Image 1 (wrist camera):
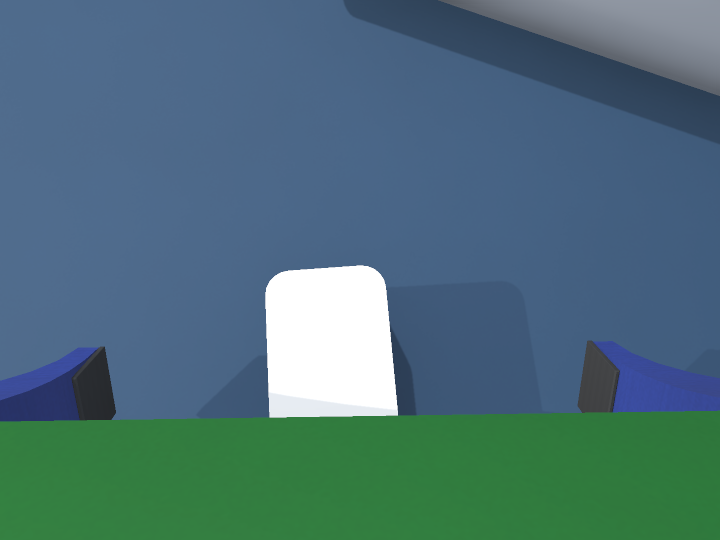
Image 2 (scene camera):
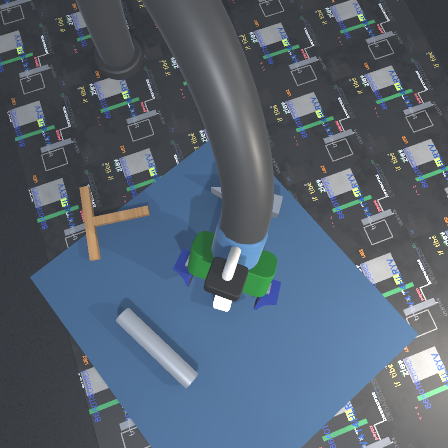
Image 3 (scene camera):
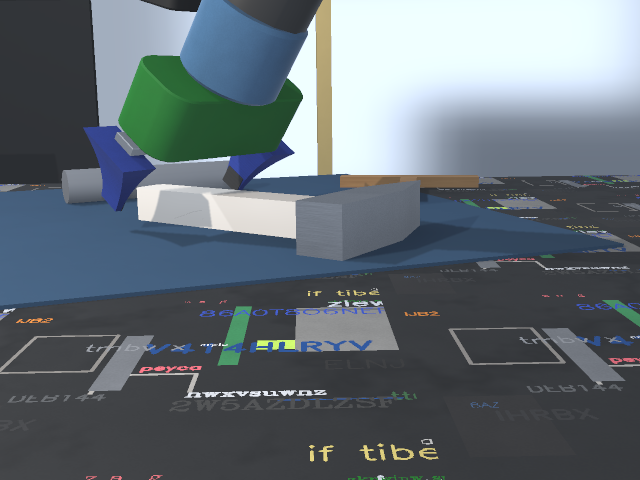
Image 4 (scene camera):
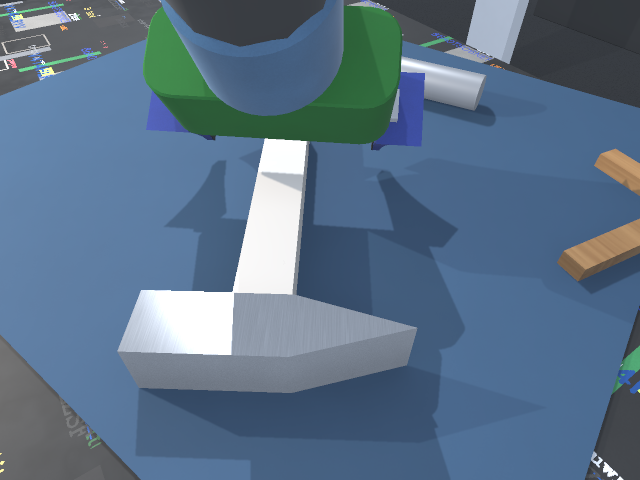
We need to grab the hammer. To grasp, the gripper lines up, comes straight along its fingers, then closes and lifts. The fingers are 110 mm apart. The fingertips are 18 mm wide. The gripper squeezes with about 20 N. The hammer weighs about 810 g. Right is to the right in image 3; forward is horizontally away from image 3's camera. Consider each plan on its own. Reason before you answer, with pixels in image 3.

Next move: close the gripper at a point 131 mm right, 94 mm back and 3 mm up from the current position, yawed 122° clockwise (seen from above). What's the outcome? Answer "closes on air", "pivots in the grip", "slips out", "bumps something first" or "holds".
Open fingertips: (330, 195) and (398, 220)
Their height above the table: 22 mm
Way in: clear.
The fingers overlap it by 18 mm from their tips.
They meet a corner or a slope.
That's too steep for friction to hold.
Answer: slips out

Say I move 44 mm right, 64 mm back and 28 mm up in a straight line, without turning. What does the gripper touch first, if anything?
Path of the gripper's tip: (176, 194) to (223, 162)
Height above the table: 19 mm to 47 mm
Nothing is in the way.
Answer: Nothing
